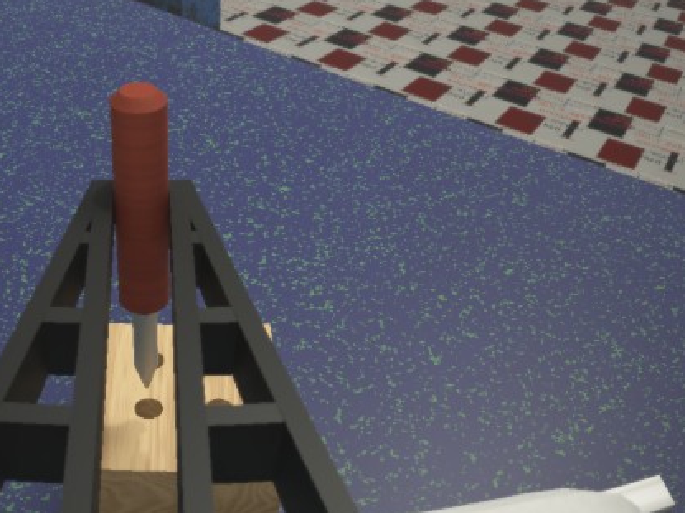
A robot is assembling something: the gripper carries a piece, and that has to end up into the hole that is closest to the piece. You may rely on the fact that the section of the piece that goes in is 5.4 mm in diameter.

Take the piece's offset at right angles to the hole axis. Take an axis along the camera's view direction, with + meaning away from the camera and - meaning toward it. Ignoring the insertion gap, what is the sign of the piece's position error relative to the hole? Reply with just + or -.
-
